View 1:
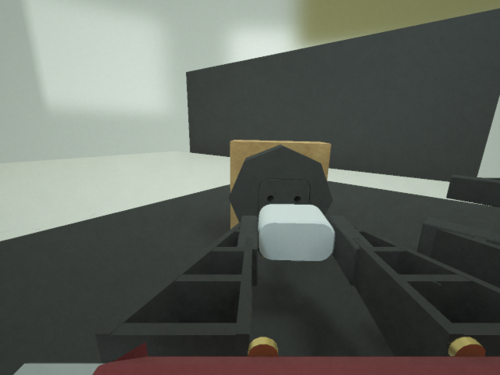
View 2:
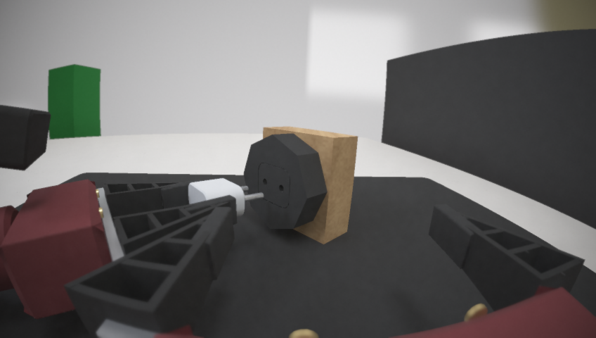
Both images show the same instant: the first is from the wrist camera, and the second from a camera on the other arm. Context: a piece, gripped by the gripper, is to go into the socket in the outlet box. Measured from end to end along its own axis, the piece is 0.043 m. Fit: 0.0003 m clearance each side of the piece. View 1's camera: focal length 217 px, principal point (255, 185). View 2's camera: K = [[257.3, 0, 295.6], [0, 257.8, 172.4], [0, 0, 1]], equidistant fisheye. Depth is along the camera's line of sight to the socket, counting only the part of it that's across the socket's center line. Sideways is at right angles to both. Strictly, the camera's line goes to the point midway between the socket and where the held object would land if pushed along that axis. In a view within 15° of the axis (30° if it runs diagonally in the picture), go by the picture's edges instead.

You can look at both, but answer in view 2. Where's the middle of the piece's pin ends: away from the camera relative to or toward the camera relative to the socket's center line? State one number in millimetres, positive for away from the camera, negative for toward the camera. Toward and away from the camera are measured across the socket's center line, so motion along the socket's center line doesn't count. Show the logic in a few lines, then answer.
View 2: tip at (254, 191), socket at (272, 184)
View 1: tip at (286, 210), socket at (284, 199)
Let g be the gap along the axis, d the offset away from view 2's camera, and s the offset downward in view 2
s ≈ 2.0 mm
In view 2 it looks 13.6 mm out along the axis: 0.79 g + 0.61 d = 13.6
In view 1 it looks -0.7 mm across the axis (right is positive): -1.0 d + 0.01 s = -0.7
Solving: g = 16.7 mm, d = 0.7 mm
Answer: 0.7
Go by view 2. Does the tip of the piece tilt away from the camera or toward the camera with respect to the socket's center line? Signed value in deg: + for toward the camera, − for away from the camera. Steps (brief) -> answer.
Tip at (254, 191)
10 mm back along its center line: (242, 194)
If it were straight, that would be at (242, 194)
The difference has a component of 0.2 px away from the camera
At about 0.75 px/mm, that's 0.2 / 0.75 = 0.3 mm
Its tail end leans asin(0.3 / 10) = 2° that way, so its tip points toward the camera
Answer: 2
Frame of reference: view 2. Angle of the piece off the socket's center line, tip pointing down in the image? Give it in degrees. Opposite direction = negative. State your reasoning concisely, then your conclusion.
Tip at (254, 191)
10 mm back along its center line: (242, 194)
If it were straight, that would be at (242, 194)
The difference has a component of 0.5 px up in the image
At about 1.47 px/mm, that's 0.5 / 1.47 = 0.3 mm
Its tail end leans asin(0.3 / 10) = 2° that way, so its tip points down in the image
Answer: 2
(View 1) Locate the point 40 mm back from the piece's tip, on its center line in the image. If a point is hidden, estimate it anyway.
(294, 238)
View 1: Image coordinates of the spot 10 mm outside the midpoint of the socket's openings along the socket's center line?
(285, 203)
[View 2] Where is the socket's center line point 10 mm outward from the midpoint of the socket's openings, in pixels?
(262, 187)
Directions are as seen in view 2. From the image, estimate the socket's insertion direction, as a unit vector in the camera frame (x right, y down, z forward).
[0.71, -0.14, 0.69]
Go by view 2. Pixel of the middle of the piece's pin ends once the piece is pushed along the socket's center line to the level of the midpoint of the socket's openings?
(272, 187)
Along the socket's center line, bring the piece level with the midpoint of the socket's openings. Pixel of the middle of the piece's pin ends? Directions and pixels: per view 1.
(284, 201)
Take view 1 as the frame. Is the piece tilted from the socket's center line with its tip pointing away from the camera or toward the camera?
away
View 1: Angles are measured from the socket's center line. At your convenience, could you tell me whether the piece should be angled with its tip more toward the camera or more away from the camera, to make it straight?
Toward
